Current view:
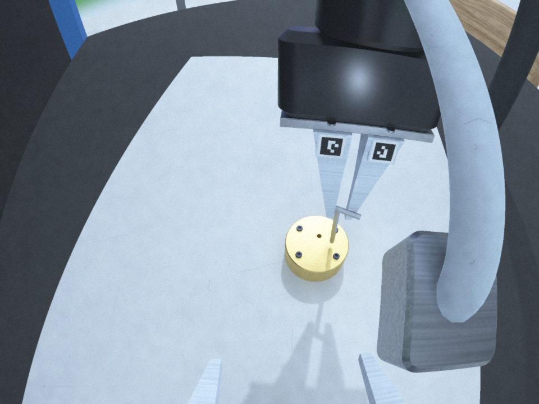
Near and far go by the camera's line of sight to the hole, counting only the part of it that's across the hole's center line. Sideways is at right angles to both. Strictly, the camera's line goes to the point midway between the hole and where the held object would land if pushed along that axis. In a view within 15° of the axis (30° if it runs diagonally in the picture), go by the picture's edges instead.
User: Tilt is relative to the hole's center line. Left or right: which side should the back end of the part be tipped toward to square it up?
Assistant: Right
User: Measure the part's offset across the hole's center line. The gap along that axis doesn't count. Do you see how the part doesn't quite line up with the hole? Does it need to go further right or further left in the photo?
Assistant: It needs to go further left.
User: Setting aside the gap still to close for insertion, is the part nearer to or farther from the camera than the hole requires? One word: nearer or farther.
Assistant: nearer
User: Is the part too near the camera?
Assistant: Yes
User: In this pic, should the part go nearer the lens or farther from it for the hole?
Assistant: Farther
